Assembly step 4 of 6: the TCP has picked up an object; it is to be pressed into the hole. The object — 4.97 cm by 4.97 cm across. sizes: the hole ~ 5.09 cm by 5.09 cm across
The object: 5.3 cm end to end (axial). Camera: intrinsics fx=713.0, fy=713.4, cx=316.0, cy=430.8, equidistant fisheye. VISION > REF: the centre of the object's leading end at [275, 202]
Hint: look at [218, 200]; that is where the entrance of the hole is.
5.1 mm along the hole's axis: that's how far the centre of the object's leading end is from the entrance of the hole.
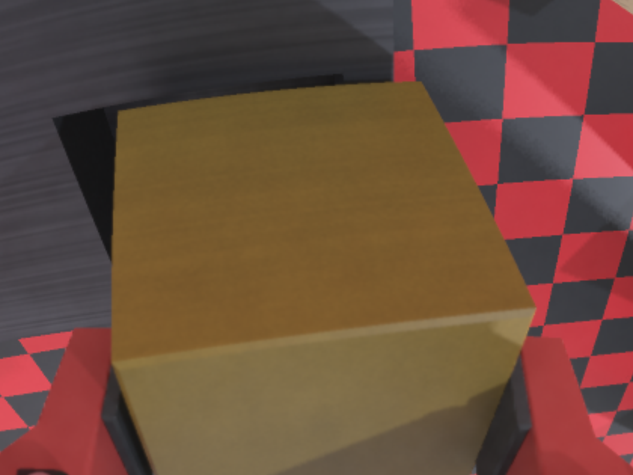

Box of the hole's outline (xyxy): [51, 73, 355, 302]
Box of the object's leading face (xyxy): [123, 82, 415, 305]
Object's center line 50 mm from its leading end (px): [324, 430]
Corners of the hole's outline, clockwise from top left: [51, 118], [343, 73], [355, 275], [127, 302]
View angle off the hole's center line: 41°
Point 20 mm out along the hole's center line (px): [216, 275]
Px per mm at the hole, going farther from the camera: 3.9
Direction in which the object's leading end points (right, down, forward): [-0.17, -0.84, 0.51]
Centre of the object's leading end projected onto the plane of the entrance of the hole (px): [275, 185]

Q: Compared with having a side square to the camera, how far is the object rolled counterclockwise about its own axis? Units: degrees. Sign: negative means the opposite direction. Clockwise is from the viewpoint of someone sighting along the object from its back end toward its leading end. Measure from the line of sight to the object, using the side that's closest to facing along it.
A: -7

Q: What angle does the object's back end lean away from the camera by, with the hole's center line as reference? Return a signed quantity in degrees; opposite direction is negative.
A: -1

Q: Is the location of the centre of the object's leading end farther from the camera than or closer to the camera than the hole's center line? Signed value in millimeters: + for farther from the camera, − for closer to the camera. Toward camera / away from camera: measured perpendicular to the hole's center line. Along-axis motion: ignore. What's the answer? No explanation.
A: -3.7

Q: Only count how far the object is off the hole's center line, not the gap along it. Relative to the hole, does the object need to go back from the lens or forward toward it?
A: Back from the lens, 3.7 mm.

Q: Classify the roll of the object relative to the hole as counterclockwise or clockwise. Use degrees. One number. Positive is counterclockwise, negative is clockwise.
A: -5

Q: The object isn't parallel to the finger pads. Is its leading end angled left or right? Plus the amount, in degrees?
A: Left, 11°

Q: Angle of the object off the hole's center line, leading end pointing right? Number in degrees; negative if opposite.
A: -6

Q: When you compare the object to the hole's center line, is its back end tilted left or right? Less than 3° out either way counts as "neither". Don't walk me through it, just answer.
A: Right

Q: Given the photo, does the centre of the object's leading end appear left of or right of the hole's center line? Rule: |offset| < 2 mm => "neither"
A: Right
